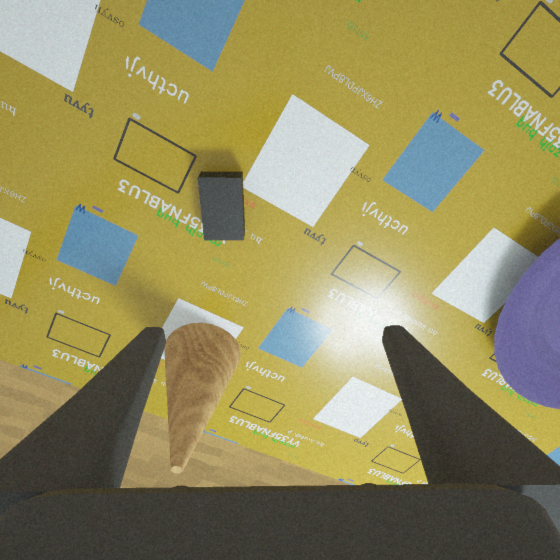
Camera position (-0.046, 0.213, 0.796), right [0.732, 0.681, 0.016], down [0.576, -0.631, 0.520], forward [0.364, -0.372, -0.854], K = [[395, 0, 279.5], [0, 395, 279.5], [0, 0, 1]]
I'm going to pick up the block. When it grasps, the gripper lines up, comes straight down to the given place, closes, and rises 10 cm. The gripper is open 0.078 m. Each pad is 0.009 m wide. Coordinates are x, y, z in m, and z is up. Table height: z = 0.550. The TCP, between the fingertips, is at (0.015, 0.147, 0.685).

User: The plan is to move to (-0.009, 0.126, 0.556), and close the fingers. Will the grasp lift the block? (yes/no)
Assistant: yes
